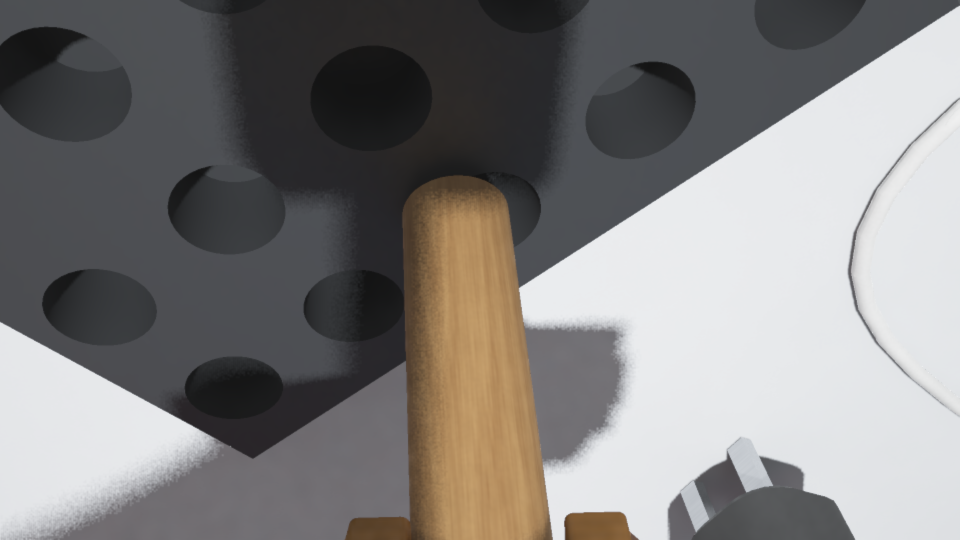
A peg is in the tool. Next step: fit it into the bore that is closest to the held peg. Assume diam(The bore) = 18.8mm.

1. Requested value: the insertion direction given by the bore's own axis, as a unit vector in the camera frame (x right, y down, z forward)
[-0.16, -0.67, 0.73]

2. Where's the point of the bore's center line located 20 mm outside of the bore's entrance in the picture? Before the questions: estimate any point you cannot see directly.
(510, 293)

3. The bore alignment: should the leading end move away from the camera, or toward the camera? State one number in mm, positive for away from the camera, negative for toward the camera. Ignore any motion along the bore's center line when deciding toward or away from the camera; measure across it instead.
3

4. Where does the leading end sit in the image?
(455, 214)

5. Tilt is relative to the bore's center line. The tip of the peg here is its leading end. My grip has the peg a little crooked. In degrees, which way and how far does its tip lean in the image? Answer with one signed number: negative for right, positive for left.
-6°

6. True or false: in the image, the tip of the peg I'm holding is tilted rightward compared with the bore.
True

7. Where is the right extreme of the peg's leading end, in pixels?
(507, 205)

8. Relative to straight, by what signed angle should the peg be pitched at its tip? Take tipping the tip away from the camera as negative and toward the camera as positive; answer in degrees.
-5°

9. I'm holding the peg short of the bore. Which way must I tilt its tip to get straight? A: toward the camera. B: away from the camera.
B

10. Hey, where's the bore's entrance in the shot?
(488, 215)

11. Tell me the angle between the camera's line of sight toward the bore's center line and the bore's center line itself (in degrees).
40

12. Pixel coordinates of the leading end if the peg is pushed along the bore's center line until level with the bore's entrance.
(454, 209)

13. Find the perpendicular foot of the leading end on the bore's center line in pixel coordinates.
(490, 220)

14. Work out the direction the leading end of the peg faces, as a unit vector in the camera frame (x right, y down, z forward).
[-0.07, -0.75, 0.66]

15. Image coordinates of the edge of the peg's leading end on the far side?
(465, 249)
